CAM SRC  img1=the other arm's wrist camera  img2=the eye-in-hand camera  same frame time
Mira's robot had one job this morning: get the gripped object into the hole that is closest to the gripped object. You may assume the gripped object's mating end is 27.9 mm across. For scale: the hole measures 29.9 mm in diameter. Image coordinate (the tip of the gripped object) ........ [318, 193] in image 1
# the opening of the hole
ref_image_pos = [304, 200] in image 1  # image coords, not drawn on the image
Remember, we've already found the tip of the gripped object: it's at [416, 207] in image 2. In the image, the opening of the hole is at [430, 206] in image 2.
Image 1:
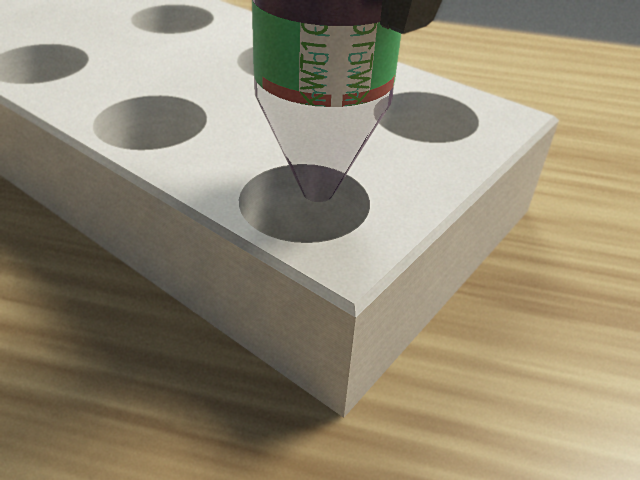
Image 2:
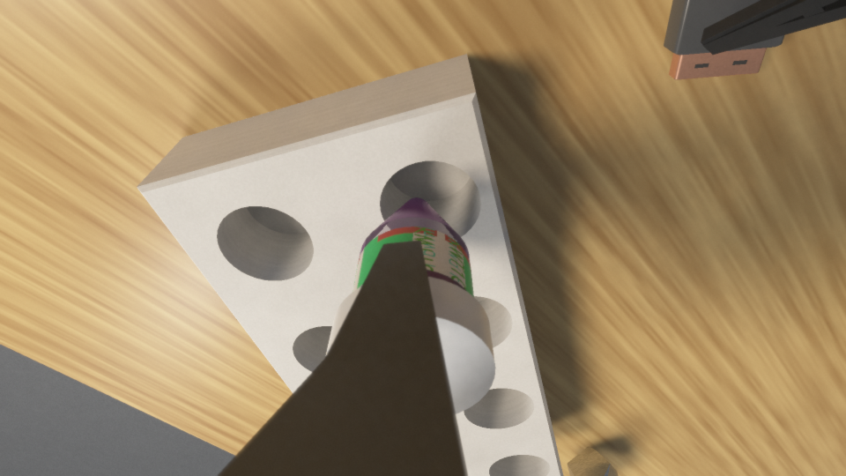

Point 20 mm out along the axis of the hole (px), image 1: [306, 121]
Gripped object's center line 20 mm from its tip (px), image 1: [322, 114]
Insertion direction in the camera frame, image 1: [-0.04, 0.75, 0.66]
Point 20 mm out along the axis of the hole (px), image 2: [431, 248]
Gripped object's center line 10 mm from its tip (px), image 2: [416, 227]
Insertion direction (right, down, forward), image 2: [0.00, -0.60, 0.80]
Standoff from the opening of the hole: 0.2 mm
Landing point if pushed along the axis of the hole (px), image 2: [416, 207]
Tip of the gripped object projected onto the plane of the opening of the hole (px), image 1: [317, 193]
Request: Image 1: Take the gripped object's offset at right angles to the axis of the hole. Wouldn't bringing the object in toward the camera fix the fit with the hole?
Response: Yes
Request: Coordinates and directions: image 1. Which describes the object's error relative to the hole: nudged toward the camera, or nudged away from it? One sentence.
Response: It's nudged away from the camera.
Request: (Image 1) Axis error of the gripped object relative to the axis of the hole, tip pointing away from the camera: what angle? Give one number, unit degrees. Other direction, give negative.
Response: 0
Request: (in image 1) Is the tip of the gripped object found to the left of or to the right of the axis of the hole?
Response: Right
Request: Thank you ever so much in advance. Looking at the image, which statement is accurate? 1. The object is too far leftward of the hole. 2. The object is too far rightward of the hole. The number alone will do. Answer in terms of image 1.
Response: 2
